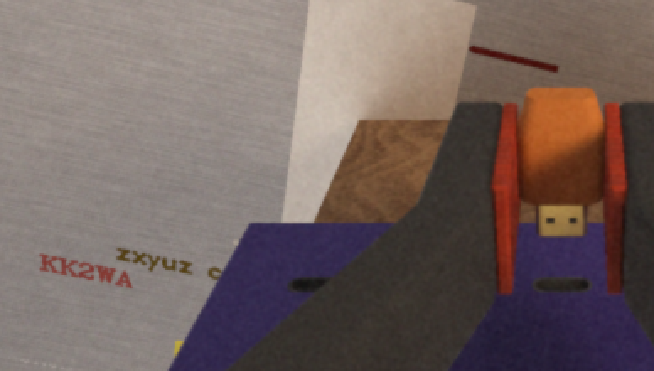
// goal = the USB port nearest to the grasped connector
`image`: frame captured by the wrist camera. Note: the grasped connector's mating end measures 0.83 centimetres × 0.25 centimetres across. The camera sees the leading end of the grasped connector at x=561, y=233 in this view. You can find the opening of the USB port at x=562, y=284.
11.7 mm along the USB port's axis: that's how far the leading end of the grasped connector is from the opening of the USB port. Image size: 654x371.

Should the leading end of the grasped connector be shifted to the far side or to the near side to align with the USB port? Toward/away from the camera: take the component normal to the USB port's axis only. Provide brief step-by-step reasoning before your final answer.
Leading end at x=561, y=233, USB port at x=562, y=284
Gap along the axis ≈ 11.7 mm
Pushed straight in, it lands at x=562, y=291
Its miss has a component of 6.2 px to the near side
Scale that way ≈ 3.56 px/mm
Offset = 6.2 / 3.56 = 1.7 mm
Final answer: far side

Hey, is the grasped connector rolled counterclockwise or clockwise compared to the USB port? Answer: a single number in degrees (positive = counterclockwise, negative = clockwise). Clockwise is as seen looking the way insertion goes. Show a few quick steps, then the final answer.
Across its leading end, its midline runs from x=536, y=233 to x=586, y=233
Matched to the USB port, that would run from x=536, y=233 to x=586, y=233
So it's rolled about 0°
Final answer: 0
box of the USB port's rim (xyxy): [535, 279, 588, 290]
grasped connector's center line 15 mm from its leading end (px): x=561, y=152
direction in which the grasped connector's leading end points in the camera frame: [0.00, 0.87, 0.50]
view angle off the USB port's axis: 53 deg
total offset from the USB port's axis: 1.7 mm
